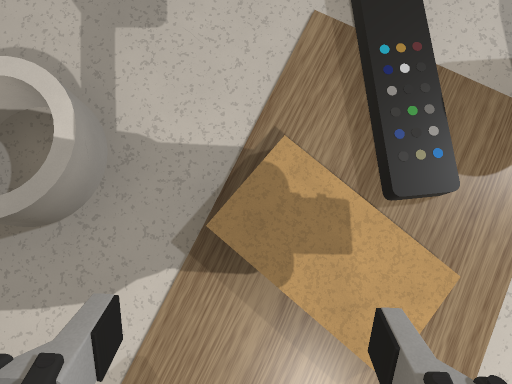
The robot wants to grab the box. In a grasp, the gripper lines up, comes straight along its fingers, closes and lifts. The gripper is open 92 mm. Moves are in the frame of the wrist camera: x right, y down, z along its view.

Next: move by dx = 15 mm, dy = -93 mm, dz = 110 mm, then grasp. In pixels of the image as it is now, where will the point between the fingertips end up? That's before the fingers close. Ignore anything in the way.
[272, 125]

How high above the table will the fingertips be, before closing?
23 mm

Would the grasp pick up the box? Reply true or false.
false

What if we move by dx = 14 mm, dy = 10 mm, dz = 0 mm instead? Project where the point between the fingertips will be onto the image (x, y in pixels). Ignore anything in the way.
[285, 351]

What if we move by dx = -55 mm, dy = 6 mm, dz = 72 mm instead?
[153, 288]

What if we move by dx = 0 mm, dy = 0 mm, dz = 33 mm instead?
[248, 297]

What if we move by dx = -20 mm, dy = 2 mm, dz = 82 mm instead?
[217, 276]

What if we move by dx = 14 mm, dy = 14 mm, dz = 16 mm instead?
[282, 342]

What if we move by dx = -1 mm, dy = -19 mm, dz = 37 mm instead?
[247, 253]

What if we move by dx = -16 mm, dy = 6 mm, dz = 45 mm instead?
[217, 301]

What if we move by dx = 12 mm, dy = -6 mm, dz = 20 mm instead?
[275, 292]
